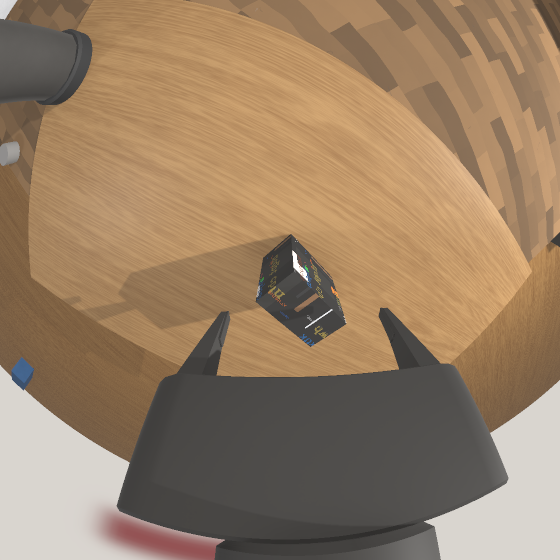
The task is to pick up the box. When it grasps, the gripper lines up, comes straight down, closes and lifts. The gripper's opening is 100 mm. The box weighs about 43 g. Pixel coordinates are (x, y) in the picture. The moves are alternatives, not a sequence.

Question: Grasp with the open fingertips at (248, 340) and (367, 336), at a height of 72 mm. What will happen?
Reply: It slips out as the fingers close.

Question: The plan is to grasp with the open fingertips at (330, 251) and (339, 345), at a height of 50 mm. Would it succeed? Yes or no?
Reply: No

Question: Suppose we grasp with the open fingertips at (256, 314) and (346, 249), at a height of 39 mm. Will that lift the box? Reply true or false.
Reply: true

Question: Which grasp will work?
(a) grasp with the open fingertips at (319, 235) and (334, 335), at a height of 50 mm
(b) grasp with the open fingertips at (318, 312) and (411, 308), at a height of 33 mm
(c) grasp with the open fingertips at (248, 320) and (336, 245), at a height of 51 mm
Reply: (c)

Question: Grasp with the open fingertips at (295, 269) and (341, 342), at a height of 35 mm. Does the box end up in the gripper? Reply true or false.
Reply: false

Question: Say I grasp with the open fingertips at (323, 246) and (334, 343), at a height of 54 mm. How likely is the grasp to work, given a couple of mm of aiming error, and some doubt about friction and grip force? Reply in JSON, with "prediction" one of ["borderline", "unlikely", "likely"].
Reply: {"prediction": "unlikely"}
